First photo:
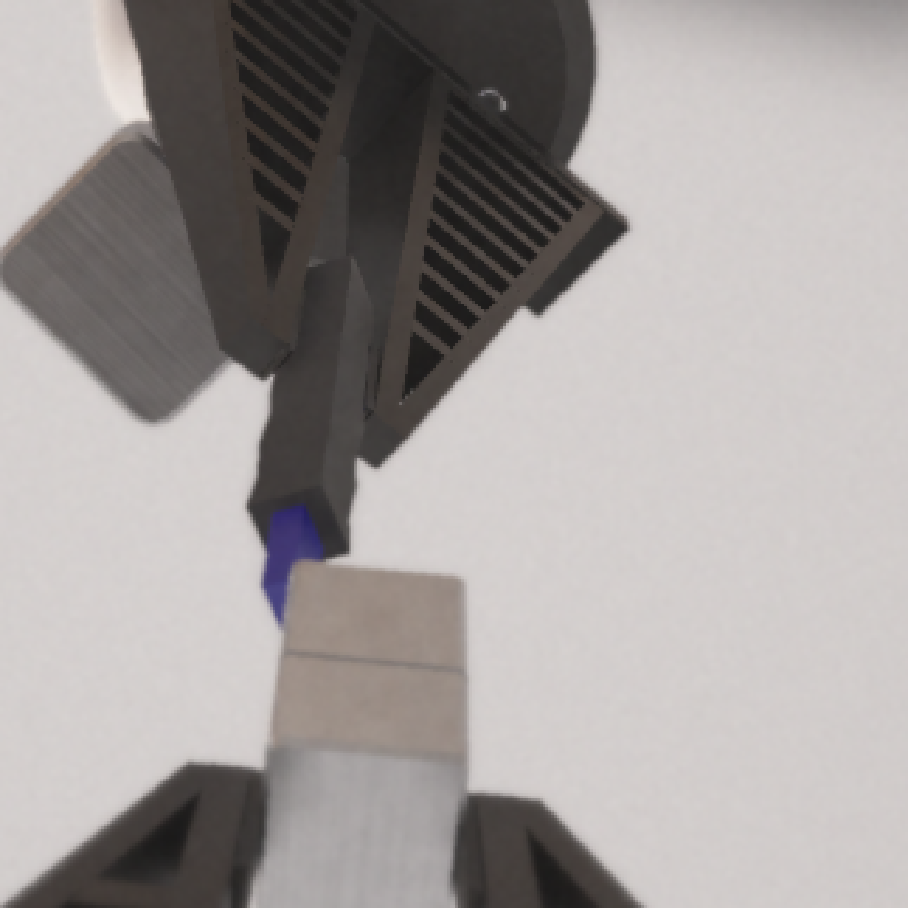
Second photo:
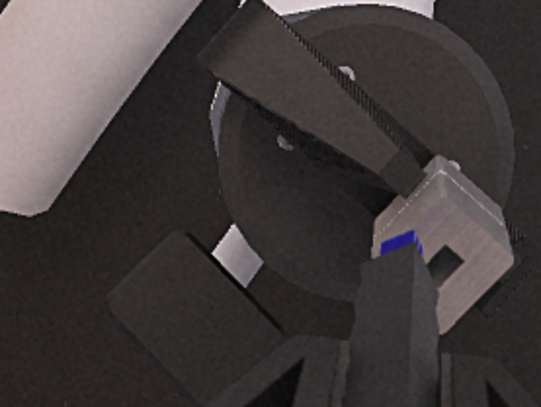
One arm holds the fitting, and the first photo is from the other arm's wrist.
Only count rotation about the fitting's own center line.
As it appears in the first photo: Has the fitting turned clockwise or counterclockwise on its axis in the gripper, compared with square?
clockwise
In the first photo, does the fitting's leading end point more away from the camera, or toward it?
toward
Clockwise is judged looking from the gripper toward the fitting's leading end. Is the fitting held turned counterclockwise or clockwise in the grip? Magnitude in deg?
30 deg counterclockwise
